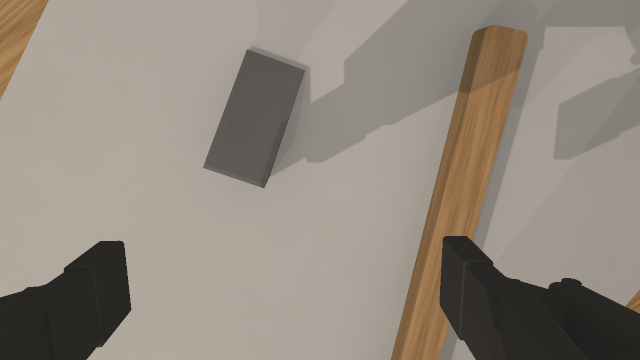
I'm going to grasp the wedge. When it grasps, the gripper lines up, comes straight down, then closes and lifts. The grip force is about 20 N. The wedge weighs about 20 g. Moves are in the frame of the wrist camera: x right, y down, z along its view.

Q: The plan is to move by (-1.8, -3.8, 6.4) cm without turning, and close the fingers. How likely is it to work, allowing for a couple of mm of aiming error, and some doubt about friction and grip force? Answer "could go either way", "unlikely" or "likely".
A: likely

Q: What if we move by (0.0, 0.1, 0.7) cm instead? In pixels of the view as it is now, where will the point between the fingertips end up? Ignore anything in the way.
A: (286, 273)

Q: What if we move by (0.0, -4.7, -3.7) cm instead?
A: (274, 124)

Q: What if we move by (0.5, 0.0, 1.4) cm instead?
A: (300, 266)

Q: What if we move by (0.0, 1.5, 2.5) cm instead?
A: (290, 297)

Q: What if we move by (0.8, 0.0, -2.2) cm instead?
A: (307, 289)

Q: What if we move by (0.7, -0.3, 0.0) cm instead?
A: (305, 264)
